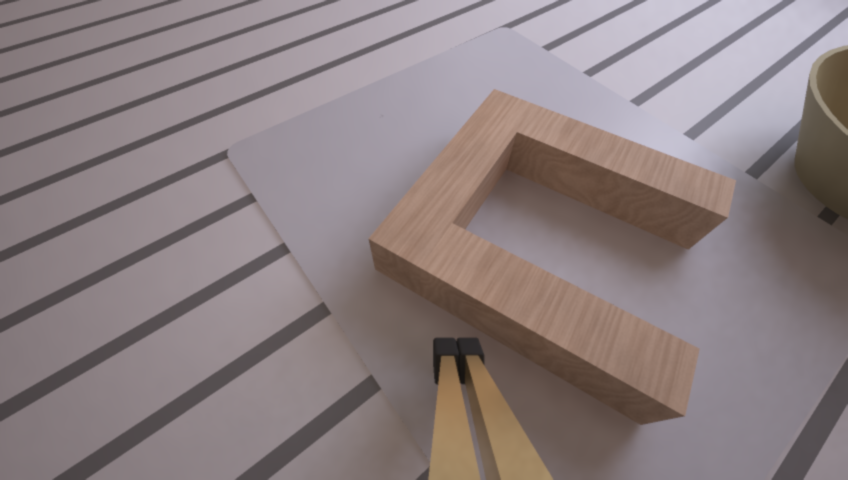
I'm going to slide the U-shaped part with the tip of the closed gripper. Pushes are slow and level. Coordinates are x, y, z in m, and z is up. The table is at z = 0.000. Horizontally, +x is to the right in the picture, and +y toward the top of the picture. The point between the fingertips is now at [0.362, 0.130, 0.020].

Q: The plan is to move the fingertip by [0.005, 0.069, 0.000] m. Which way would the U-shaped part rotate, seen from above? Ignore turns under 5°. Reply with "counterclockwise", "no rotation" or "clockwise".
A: clockwise

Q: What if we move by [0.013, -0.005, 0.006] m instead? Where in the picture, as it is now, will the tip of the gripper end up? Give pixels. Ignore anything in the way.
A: [489, 360]
